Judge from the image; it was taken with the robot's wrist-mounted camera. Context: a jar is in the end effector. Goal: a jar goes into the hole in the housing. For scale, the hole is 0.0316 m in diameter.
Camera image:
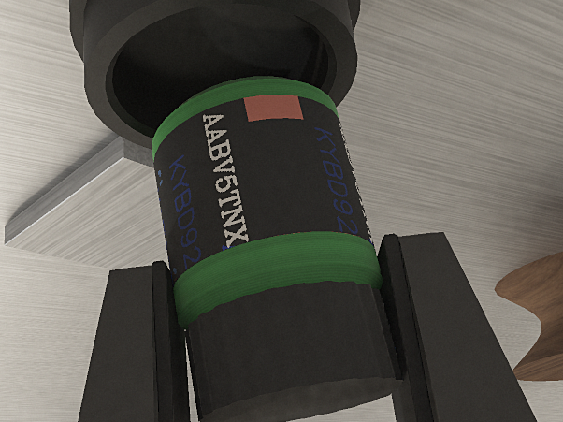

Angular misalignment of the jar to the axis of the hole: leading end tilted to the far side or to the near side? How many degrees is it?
far side, 1 degree
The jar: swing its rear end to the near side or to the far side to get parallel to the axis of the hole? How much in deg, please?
far side, 1 degree
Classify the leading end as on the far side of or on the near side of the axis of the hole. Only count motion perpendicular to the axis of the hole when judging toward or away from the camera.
far side
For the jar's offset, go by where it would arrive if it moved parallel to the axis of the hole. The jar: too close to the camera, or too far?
Too far
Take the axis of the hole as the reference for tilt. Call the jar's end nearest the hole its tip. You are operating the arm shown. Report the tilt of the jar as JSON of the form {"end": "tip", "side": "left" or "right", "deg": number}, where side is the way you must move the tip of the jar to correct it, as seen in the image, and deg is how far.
{"end": "tip", "side": "right", "deg": 5}
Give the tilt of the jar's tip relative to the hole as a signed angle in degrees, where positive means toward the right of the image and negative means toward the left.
-5°
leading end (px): (242, 128)
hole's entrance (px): (221, 87)
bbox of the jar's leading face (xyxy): [163, 76, 320, 170]
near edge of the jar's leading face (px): (238, 78)
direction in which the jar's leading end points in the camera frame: [-0.16, -0.92, 0.35]
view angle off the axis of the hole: 54 degrees
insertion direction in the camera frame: [-0.07, -0.94, 0.34]
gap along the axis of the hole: 3.5 mm
